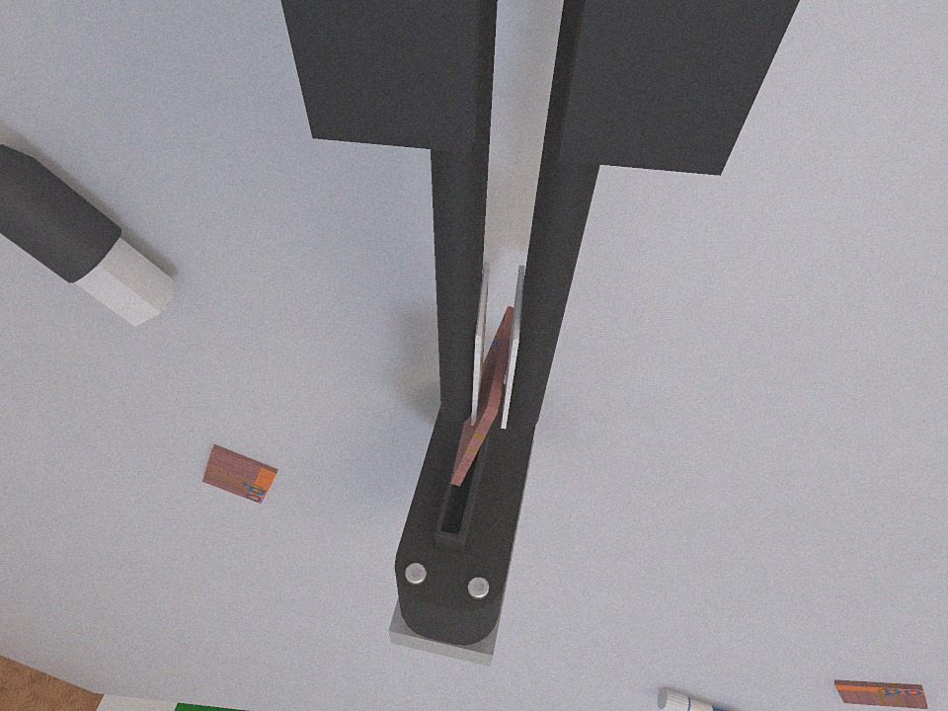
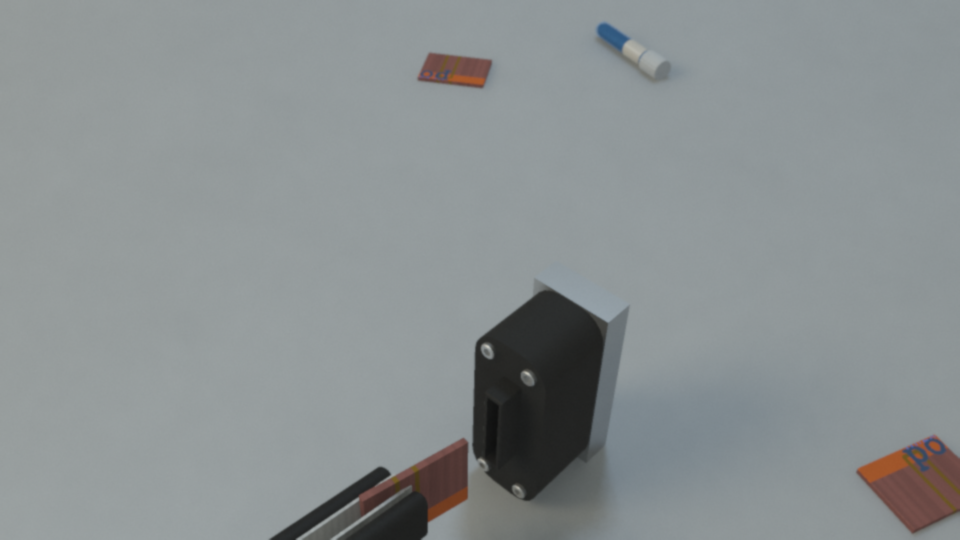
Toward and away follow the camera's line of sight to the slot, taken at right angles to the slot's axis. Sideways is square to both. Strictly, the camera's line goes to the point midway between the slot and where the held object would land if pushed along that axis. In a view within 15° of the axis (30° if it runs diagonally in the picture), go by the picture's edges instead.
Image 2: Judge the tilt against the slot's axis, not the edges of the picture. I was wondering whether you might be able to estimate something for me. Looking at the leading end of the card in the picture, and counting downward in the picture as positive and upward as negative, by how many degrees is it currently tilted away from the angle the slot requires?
+10°
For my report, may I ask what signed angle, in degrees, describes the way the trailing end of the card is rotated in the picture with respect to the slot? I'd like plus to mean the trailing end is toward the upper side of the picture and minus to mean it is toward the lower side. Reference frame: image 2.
+10°
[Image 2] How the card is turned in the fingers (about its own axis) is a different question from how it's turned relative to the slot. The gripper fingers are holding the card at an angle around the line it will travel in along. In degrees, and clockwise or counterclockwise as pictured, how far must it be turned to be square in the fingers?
5 degrees, counterclockwise
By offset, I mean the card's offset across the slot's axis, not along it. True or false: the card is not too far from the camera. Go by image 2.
False
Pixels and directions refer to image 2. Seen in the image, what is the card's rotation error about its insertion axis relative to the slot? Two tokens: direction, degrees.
anticlockwise 2
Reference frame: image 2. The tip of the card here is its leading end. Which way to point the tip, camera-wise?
Away from the camera.
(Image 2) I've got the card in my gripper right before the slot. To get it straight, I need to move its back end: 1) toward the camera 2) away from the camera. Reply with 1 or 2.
1
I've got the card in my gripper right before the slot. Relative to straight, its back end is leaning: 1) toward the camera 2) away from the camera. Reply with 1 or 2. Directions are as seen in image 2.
2
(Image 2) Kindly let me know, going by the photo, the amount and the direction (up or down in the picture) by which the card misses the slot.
Down, 3 mm
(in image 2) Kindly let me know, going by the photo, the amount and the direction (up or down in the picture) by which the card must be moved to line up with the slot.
Up, 3 mm
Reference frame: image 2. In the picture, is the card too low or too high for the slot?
It's too low in the picture.
